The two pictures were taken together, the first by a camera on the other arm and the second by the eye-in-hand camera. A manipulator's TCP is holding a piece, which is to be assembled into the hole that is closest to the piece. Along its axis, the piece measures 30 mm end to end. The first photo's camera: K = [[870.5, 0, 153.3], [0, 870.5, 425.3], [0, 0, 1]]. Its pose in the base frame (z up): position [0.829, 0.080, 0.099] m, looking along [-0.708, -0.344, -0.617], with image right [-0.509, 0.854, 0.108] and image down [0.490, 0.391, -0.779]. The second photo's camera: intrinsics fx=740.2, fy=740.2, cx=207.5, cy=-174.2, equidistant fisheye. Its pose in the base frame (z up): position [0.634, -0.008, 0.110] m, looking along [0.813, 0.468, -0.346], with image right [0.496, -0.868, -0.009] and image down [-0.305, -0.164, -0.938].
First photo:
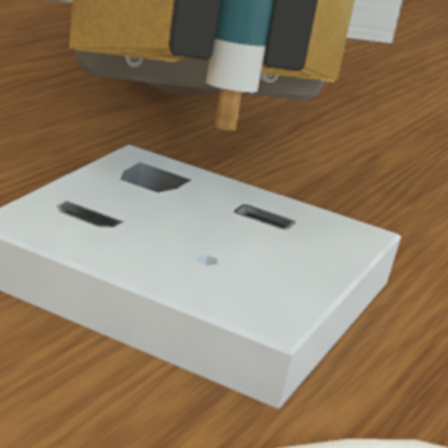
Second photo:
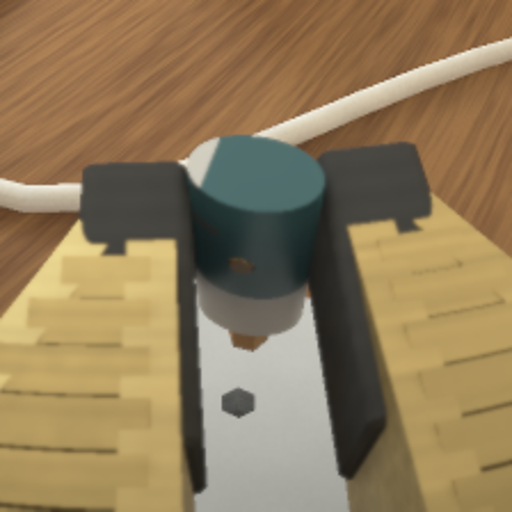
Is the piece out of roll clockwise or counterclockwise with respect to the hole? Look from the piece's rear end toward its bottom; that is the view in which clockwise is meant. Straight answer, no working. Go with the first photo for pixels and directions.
Counterclockwise

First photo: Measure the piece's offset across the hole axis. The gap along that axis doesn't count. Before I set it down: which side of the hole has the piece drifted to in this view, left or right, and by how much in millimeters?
Left, 1 millimeter

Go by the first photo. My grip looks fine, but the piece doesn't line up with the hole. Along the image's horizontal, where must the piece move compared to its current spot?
To the right of it.

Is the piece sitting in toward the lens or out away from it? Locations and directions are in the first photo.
out

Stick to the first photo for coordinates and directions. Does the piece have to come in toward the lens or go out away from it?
in

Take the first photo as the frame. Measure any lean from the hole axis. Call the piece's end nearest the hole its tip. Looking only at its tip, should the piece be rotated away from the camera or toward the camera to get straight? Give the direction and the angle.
Away from the camera, 7°
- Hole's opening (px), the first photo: [207, 260]
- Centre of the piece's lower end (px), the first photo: [225, 127]
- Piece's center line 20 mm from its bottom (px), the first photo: [242, 17]
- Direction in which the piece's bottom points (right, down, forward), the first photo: [-0.12, 0.84, 0.52]
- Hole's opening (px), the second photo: [238, 402]
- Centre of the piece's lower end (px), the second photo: [248, 335]
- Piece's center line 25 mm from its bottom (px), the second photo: [254, 208]
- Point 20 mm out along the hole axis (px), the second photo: [241, 332]
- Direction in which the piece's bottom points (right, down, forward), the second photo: [0.02, 0.89, 0.45]
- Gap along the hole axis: 27 mm
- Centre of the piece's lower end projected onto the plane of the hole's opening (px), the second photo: [242, 430]
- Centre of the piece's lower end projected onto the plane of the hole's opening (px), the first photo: [205, 250]
